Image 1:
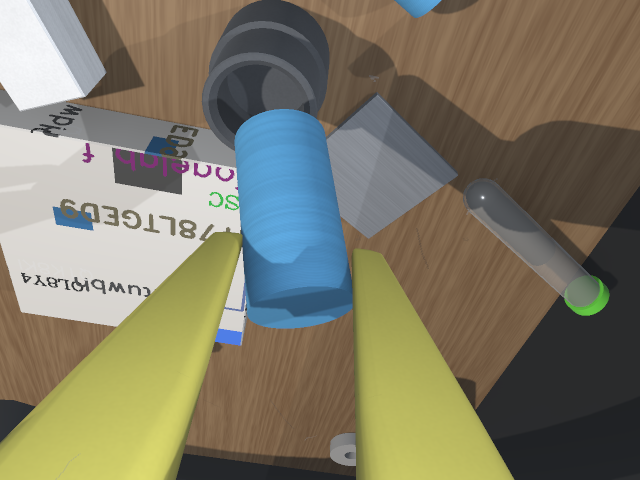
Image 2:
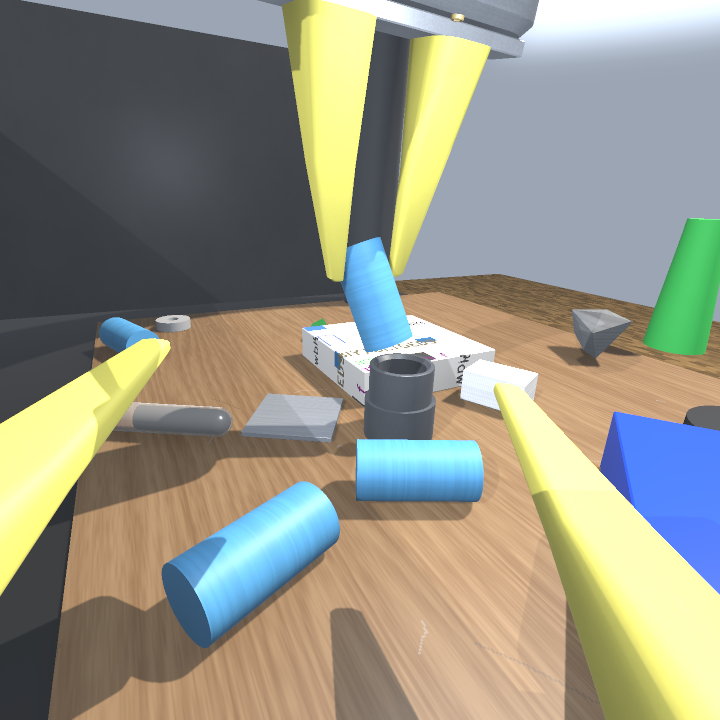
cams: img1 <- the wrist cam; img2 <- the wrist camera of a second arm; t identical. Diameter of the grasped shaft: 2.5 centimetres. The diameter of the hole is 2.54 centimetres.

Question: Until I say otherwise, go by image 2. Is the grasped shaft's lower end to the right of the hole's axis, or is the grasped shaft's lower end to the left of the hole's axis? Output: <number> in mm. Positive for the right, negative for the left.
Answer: -7.3
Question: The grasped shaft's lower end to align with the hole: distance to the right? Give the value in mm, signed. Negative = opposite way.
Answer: +7.3
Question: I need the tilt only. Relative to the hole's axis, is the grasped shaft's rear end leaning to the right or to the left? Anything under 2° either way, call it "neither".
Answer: Left
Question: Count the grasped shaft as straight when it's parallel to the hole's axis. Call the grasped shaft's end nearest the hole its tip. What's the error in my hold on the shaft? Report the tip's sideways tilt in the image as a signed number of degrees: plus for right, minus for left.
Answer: 22°
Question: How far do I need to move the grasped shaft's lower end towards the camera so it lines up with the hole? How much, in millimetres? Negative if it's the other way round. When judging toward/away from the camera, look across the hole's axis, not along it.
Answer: -2.8
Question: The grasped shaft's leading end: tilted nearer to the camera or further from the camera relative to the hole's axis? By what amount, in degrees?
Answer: 7° nearer
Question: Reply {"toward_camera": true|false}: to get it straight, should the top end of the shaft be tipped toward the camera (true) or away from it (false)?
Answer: {"toward_camera": true}
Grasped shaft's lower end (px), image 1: (280, 141)
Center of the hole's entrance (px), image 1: (259, 110)
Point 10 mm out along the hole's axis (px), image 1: (254, 127)
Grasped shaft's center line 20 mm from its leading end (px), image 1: (288, 201)
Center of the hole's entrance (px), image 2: (402, 363)
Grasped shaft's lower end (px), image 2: (388, 342)
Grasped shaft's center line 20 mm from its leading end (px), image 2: (375, 304)
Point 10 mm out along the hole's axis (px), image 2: (403, 345)
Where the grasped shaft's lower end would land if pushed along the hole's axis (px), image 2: (387, 364)
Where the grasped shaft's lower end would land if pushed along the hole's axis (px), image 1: (284, 120)
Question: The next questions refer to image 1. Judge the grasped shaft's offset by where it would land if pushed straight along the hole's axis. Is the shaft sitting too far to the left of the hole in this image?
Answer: No
